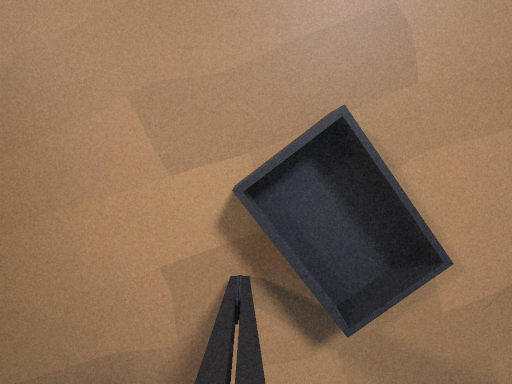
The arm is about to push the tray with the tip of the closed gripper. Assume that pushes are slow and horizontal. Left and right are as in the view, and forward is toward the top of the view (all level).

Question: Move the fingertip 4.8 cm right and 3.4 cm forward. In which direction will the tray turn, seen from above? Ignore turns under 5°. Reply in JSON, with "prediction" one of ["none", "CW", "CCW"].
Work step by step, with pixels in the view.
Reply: The push goes from (240, 285) to (317, 233).
In the view, it goes mostly right.
The center of mass is at (336, 221).
The push's line passes through the center of mass.
Pushing right, through the center of mass, slides it with almost no turn.
Answer: {"prediction": "none"}
